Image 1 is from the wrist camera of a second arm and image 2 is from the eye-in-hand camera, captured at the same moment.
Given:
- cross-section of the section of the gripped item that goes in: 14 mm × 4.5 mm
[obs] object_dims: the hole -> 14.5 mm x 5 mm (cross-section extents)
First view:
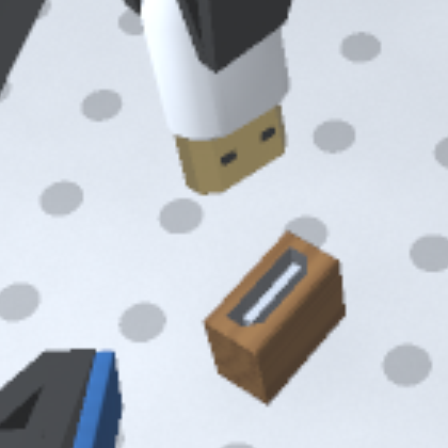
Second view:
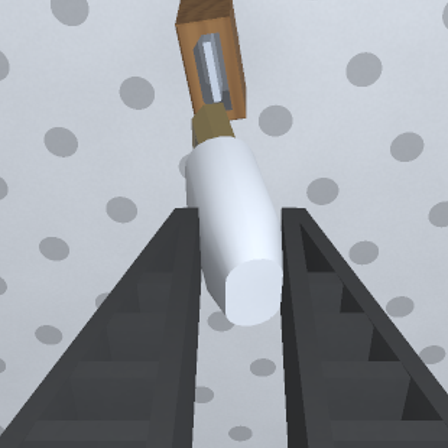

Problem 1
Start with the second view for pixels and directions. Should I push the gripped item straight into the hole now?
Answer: No. Swing the gripped item's back end 13 deg left and 7 deg towards the camera, pivoting on its tip. Turn it 9 deg counterclockwise, as seen from its back end. Move the gripped item 0.7 mm away from the camera. Then push it straight in.

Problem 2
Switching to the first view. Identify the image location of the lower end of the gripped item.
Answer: (242, 167)

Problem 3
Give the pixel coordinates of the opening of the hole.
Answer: (272, 289)

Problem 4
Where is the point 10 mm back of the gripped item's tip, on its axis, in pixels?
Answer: (228, 99)

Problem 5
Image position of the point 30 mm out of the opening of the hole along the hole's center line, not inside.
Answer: (245, 151)

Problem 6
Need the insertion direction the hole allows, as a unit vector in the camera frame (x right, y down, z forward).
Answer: [0.06, 0.56, 0.83]

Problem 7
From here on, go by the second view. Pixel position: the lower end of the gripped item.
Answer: (207, 144)

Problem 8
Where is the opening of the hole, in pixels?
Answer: (212, 74)

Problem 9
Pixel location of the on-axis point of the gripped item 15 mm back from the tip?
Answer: (228, 211)

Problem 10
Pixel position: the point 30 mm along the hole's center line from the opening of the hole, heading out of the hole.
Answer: (205, 157)

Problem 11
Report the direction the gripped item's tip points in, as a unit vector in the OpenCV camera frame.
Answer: [-0.21, -0.70, 0.68]

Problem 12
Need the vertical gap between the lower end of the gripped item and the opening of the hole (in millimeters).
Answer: 27.3

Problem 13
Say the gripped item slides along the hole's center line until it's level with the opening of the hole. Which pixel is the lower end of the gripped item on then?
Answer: (213, 70)

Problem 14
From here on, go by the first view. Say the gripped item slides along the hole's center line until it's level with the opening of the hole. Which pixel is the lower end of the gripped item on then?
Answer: (267, 291)

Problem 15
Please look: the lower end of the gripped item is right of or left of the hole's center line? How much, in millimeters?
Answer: 0.7 mm left

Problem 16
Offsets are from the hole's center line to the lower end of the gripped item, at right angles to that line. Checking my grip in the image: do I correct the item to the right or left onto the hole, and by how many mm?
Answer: Right, 0.7 mm
